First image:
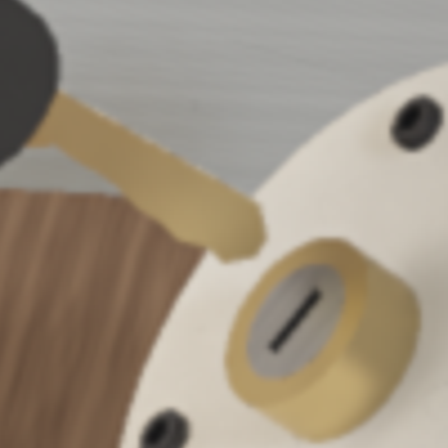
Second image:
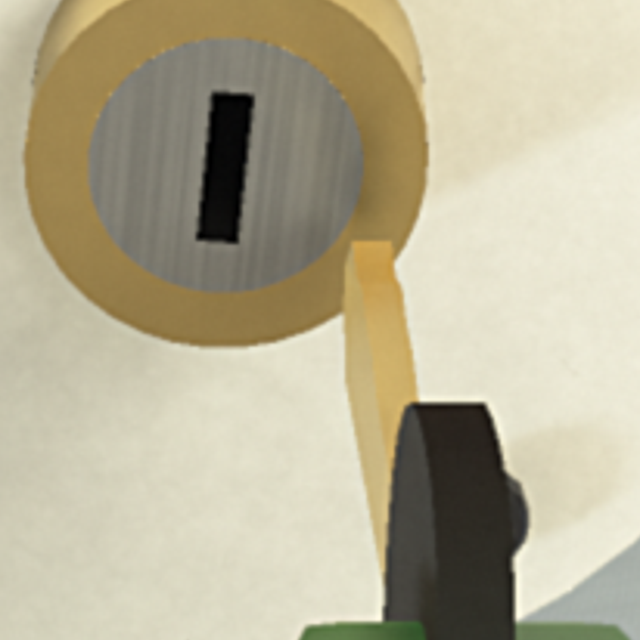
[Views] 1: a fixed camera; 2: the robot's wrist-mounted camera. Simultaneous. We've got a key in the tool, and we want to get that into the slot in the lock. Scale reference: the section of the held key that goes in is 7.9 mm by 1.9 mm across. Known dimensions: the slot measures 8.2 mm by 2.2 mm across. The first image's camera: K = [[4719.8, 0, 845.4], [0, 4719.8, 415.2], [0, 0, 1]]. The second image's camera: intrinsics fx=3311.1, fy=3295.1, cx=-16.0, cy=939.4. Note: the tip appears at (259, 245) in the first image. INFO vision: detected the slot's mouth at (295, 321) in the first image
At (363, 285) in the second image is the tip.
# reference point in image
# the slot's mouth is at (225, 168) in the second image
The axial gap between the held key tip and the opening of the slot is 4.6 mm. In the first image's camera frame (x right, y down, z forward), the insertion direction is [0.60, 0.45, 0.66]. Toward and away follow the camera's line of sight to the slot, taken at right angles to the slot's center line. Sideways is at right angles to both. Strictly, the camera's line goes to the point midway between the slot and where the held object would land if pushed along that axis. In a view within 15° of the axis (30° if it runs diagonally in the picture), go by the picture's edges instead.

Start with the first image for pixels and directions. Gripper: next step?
Swing the key's rear end 5 degrees toward the top of the picture and 3 degrees nearer to the camera, pivoting on its tip. Twist it 4 degrees clockwise, as seen from its rear end. Shift the key 4.4 mm toward the bottom of the picture and 6.9 mm nearer to the camera. Then slide it straight in.
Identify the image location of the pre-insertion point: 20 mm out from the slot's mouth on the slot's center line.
(164, 230)
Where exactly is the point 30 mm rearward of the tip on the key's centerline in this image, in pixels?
(37, 121)
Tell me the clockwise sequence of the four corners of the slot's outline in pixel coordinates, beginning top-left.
(315, 286), (324, 295), (275, 355), (267, 346)
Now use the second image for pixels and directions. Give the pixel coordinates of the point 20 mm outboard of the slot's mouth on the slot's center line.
(218, 356)
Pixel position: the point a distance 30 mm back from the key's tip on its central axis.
(419, 550)
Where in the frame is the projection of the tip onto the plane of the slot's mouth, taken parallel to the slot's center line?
(361, 244)
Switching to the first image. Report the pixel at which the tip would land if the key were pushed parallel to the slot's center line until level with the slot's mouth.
(288, 266)
